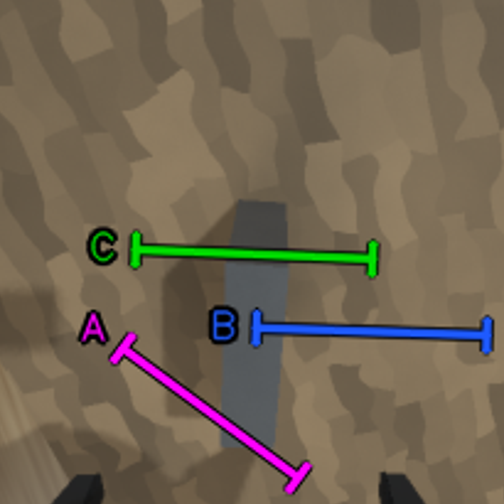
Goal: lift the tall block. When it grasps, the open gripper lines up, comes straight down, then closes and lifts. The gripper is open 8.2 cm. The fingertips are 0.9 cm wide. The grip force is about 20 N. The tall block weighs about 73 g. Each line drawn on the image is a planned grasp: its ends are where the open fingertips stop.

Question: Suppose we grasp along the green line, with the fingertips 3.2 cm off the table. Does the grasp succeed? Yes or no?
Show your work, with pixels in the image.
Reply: Open fingertips: [135, 249] and [372, 258]
Way in: clear.
The fingers overlap it by 3.4 cm from their tips.
Width at the pads: 1.8 cm
Once gripped, the pads press on it head-on.
Weight: about 73 g
Center of mass: [255, 316], 2.4 cm horizontally from the middle of where it's gripped
The pads can hold that.
Answer: Yes
